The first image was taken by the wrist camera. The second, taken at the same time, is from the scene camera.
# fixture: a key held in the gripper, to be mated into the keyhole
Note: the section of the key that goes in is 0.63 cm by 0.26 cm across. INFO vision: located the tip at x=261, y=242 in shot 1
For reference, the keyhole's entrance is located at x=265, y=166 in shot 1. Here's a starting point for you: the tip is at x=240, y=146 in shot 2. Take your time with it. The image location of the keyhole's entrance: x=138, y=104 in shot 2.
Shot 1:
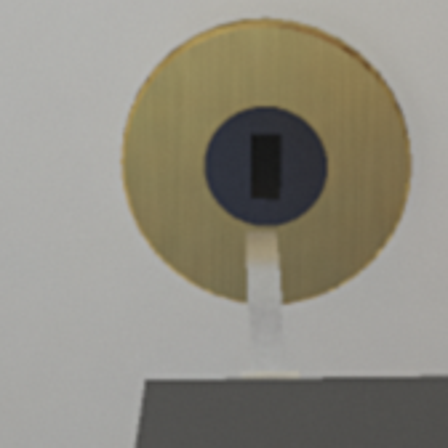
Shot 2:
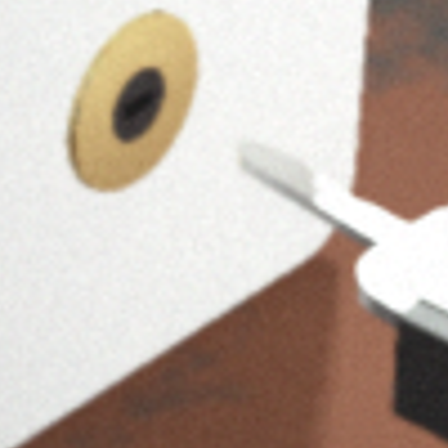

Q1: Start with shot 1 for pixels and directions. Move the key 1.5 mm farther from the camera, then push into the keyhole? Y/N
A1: No. Tilt the key's rear end 2 degrees left and 4 degrees closer to the camera, pivoting on its tip. Turn it 2 degrees clockwise, as seen from its rear end. Then make that move, and push it straight in.
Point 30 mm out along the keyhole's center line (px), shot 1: x=263, y=332
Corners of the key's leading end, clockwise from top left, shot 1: x=246, y=232, x=276, y=231, x=276, y=251, x=247, y=252
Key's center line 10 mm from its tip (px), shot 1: x=265, y=311
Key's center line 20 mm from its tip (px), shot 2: x=340, y=206
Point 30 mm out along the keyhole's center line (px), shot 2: x=295, y=181
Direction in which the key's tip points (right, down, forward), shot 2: [-0.74, -0.47, 0.49]
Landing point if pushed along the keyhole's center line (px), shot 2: x=145, y=99
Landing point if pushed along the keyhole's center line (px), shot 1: x=263, y=151
